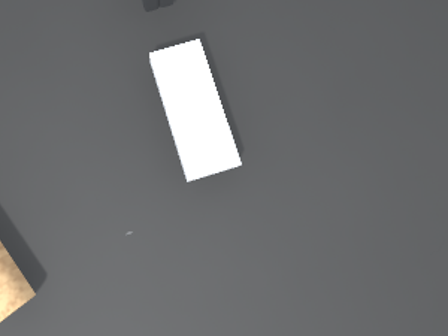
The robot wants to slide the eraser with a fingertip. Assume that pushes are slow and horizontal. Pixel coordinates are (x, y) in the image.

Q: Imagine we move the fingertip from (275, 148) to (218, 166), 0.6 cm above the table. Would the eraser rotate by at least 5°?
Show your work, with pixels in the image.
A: In the image, it goes mostly left.
The center of mass is at (193, 110).
The push's line passes below the center of mass.
Pushing left, below the center of mass, turns it clockwise.
Answer: Yes
